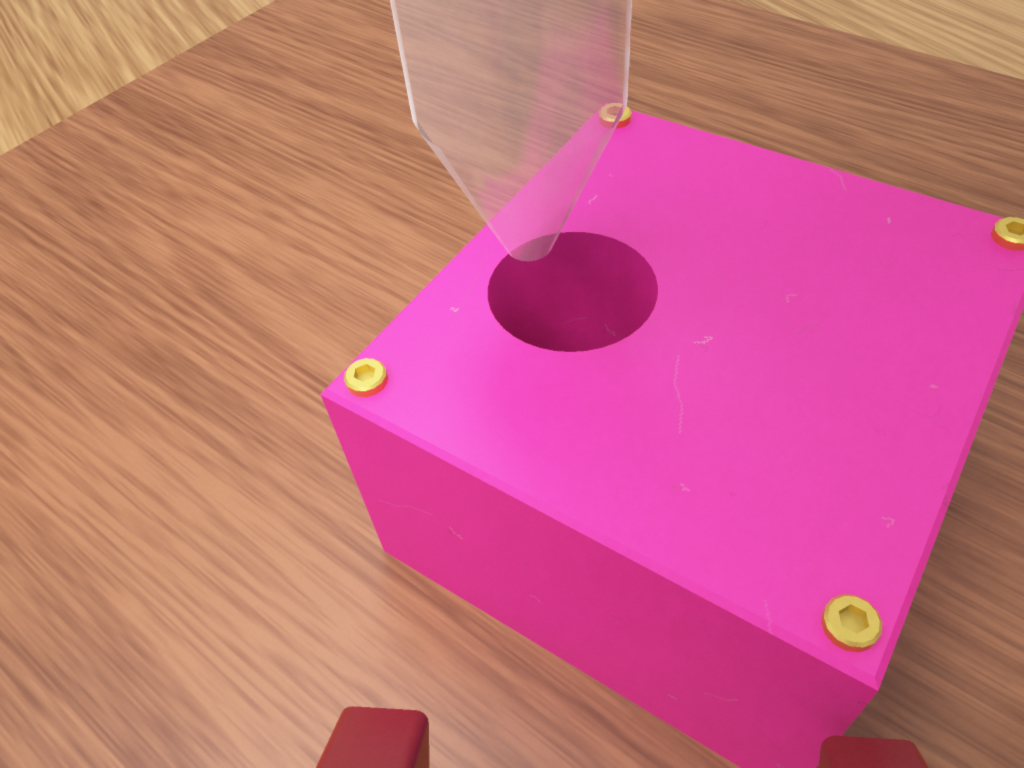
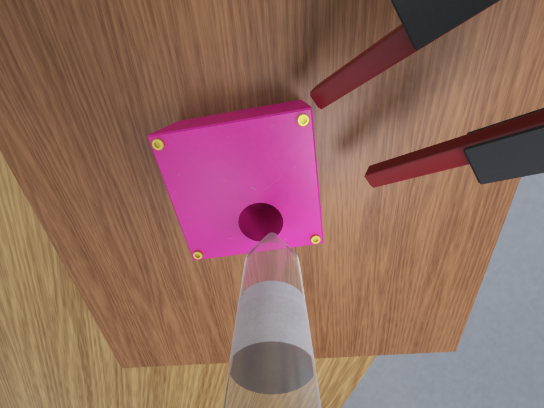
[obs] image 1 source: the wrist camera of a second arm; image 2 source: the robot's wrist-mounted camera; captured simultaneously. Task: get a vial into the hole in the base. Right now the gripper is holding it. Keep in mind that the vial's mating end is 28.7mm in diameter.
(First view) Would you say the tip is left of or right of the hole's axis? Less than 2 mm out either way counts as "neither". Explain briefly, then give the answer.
Tip at (529, 245), hole at (571, 288)
Gap along the axis ≈ 13.4 mm
Pushed straight in, it lands at (533, 305)
Its miss has a component of 39.2 px left
Scale that way ≈ 5.87 px/mm
Offset = 39.2 / 5.87 = 6.7 mm
So: Left
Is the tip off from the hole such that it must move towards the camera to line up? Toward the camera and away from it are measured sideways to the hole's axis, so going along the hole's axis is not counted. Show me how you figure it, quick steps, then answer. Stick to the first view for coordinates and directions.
The first view: tip at (529, 245), hole at (571, 288)
The second view: tip at (272, 237), hole at (260, 222)
Let g be the gap along the axis, d the offset away from the first view's camera, and s the offset to the right in the first view
s ≈ -6.7 mm
In the first view it looks 6.8 mm out along the axis: 0.72 g + 0.7 d + 0.02 s = 6.8
In the second view it looks 7.5 mm across the axis (right is positive): -0.68 d - 0.74 s = 7.5
Solving: g = 13.3 mm, d = -3.7 mm
So: No
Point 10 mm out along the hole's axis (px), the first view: (571, 243)
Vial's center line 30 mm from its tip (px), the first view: (516, 68)
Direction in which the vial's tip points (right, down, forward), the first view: [0.07, 0.63, 0.77]
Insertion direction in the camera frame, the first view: [0.07, 0.63, 0.77]
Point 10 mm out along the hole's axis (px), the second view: (260, 231)
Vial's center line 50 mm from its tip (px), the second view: (272, 302)
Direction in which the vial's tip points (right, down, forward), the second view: [0.00, -0.44, 0.90]
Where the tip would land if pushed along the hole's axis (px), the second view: (272, 225)
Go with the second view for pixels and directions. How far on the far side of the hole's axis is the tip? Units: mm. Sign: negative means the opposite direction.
2.1
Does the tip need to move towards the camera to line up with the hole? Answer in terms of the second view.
Yes
